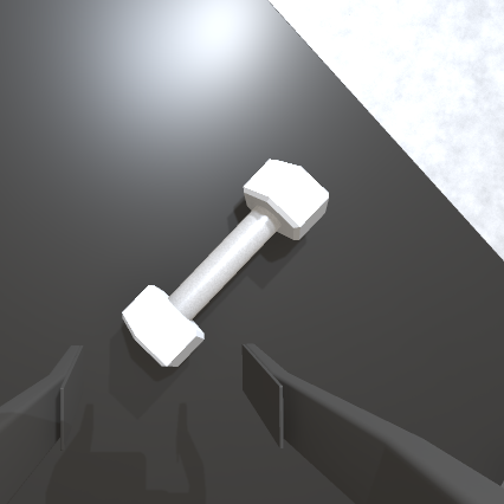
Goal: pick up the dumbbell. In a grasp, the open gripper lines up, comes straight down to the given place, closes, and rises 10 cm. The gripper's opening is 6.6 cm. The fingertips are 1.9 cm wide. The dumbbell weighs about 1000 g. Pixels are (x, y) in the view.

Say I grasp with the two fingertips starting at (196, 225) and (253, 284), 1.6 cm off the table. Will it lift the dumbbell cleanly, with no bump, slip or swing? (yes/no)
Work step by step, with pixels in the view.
Way in: clear.
The fingers overlap it by 2.2 cm from their tips.
Width at the pads: 2.4 cm
Once gripped, the pads press on it head-on.
Weight: about 1000 g
Center of mass: (223, 262), 0.6 cm horizontally from the middle of where it's gripped
The pads can hold that.
Answer: yes
